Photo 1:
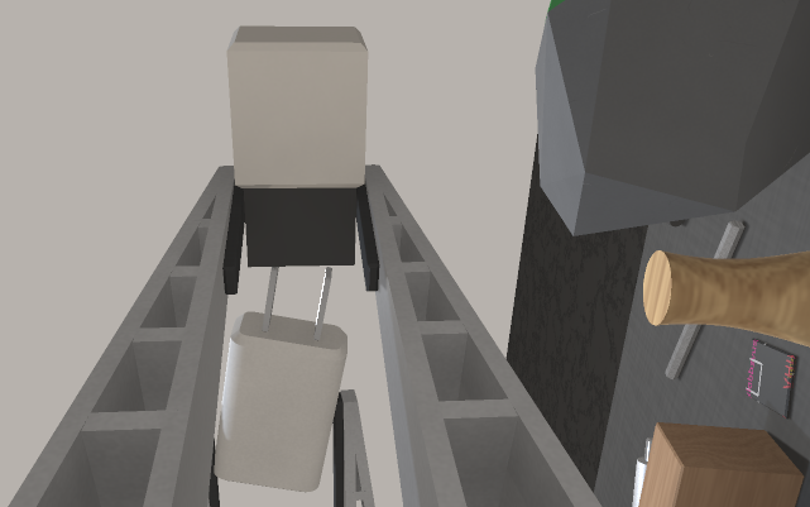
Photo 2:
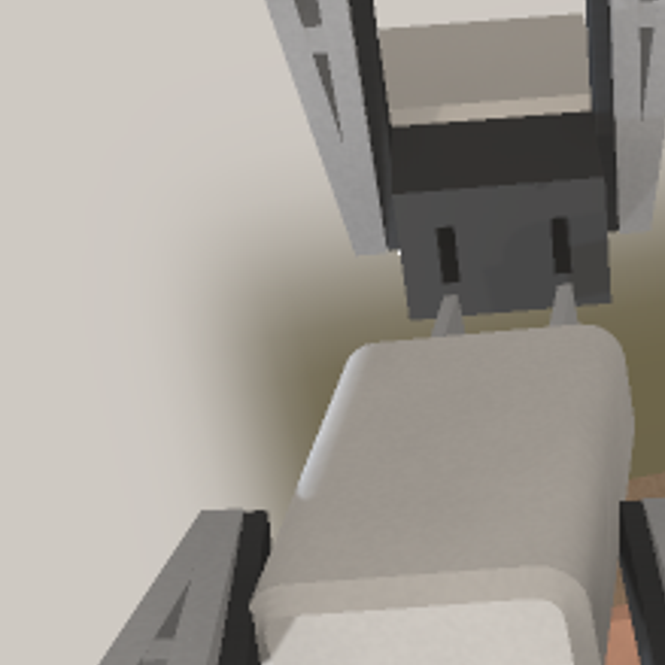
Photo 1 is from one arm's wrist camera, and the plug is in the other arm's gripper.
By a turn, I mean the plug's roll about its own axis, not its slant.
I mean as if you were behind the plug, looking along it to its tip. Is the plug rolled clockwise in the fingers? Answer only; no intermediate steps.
no

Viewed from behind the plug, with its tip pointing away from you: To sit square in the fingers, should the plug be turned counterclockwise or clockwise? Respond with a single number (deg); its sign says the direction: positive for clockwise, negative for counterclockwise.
10
